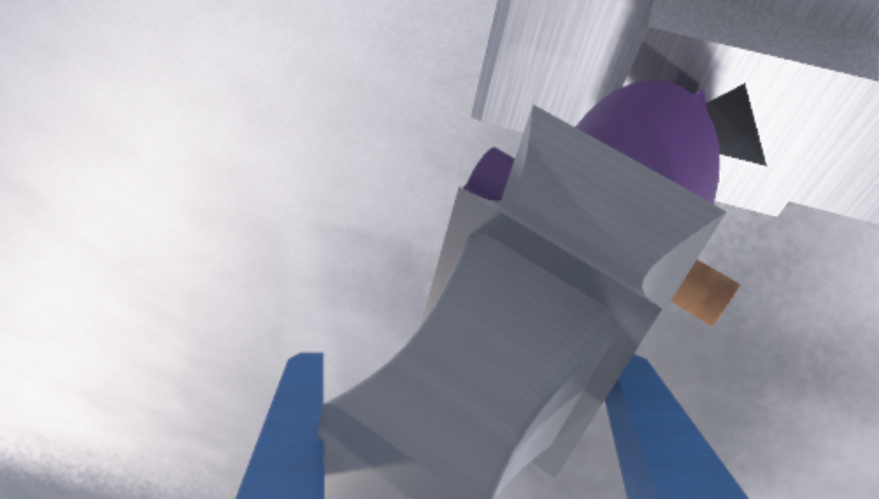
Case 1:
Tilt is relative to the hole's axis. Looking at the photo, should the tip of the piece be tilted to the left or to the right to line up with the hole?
To the left.
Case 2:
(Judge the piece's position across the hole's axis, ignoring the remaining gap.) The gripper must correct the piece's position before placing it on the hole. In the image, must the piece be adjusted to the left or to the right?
To the right
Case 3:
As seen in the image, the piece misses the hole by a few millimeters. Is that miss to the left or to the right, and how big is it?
To the left, 3.0 mm
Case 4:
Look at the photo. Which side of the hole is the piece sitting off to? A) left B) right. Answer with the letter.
A
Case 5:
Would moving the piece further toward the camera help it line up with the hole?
No
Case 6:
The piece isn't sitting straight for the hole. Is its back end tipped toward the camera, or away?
Toward
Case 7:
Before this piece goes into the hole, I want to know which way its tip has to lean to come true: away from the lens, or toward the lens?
Toward the lens
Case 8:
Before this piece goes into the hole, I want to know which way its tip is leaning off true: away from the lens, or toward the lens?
Away from the lens
